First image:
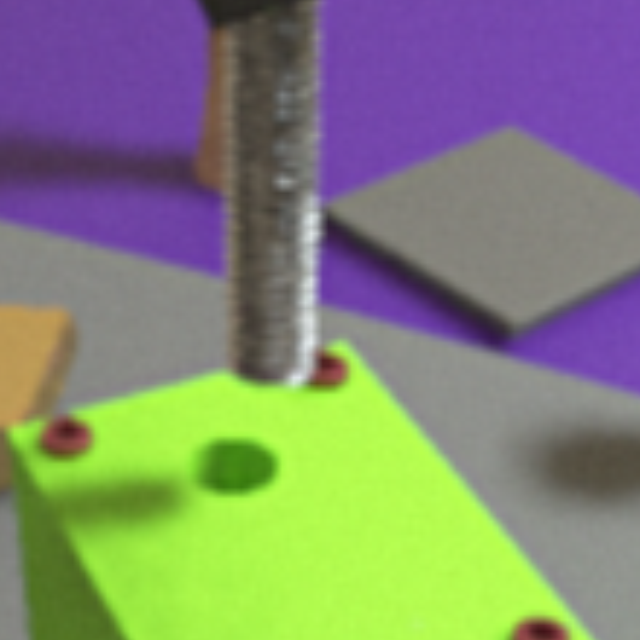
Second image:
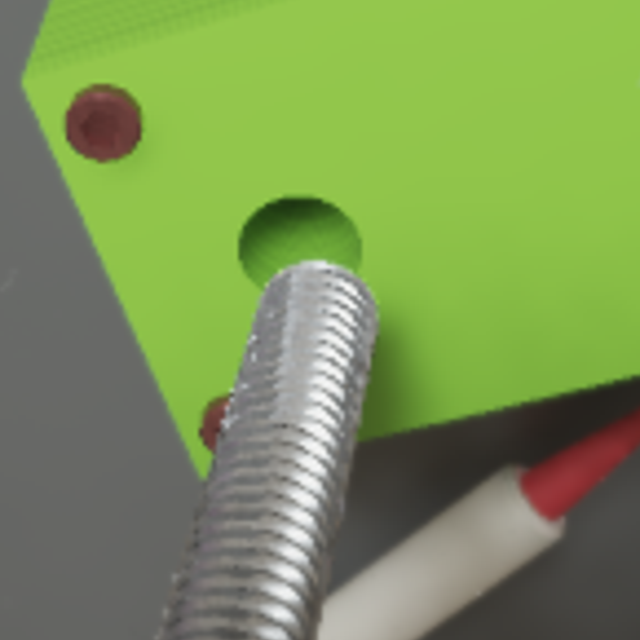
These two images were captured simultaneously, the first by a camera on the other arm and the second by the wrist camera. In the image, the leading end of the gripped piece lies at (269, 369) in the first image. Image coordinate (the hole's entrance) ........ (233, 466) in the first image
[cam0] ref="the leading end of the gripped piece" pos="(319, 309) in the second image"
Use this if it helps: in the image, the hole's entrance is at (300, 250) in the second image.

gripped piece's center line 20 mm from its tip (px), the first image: (270, 206)
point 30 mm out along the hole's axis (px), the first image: (233, 249)
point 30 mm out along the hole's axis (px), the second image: (286, 458)
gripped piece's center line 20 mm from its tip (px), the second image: (282, 459)
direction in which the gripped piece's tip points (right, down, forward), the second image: [0.19, -0.52, 0.83]
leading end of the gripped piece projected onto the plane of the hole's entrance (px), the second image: (324, 213)
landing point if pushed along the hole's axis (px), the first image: (267, 475)
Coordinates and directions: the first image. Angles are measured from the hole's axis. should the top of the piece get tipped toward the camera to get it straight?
yes
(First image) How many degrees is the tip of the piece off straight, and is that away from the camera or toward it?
6.2°, toward the camera
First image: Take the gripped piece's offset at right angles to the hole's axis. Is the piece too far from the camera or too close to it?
Too close to the camera, by 2 mm.
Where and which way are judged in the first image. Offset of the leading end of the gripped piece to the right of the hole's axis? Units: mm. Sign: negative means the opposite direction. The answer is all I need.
+4
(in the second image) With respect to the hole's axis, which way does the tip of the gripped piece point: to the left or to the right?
right
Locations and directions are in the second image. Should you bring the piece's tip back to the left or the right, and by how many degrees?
The left, 6.2°
